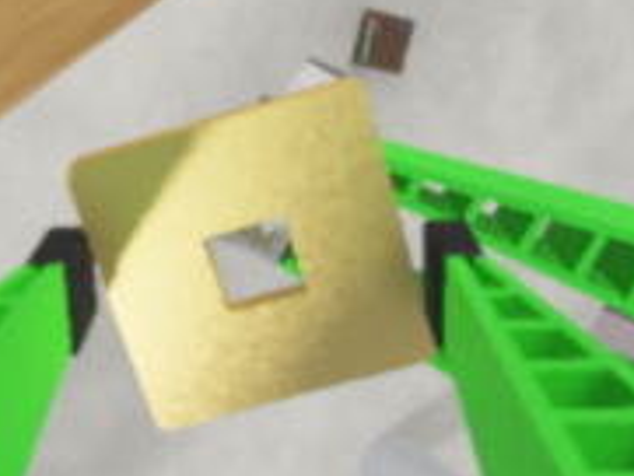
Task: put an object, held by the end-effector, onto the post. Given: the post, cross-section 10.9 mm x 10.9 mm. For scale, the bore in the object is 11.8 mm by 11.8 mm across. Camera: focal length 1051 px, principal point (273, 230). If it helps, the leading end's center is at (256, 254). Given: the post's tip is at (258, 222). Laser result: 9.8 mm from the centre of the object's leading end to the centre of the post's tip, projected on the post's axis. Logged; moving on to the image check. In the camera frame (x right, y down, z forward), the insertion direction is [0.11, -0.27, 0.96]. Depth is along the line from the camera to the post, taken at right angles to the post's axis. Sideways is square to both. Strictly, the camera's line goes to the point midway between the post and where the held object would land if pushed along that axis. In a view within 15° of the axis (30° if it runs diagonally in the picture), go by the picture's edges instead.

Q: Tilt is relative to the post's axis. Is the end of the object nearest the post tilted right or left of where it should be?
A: left

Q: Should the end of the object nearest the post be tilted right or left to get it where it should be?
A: right

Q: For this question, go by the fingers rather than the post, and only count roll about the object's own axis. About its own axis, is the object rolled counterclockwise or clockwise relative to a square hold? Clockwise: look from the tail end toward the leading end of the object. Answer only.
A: counterclockwise

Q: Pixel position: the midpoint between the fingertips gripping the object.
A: (258, 266)

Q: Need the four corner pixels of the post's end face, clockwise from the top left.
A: (248, 192), (289, 213), (269, 252), (228, 231)

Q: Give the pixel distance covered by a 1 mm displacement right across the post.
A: 6.7

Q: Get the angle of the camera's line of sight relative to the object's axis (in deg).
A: 20°

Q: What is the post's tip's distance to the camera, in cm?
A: 15.8 cm

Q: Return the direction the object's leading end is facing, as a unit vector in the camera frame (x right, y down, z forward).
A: [0.01, -0.32, 0.95]

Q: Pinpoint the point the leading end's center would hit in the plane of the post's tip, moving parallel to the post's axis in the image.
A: (264, 235)
